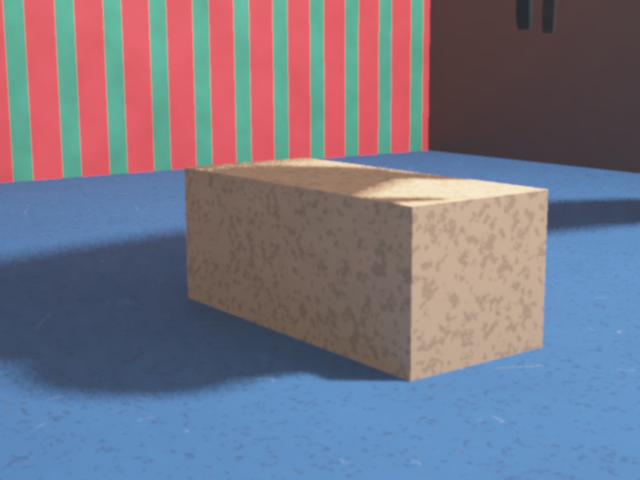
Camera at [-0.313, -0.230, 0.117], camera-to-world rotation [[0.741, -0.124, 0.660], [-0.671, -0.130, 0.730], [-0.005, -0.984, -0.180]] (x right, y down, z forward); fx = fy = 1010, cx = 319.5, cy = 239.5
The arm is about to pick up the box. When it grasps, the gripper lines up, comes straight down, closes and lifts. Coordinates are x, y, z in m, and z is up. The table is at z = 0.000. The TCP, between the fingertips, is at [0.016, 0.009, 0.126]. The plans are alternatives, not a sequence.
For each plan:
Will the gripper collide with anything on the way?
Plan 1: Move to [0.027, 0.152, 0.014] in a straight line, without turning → Yes.
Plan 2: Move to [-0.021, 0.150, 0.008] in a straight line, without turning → Yes.
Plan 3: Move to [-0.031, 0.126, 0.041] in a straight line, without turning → Yes.
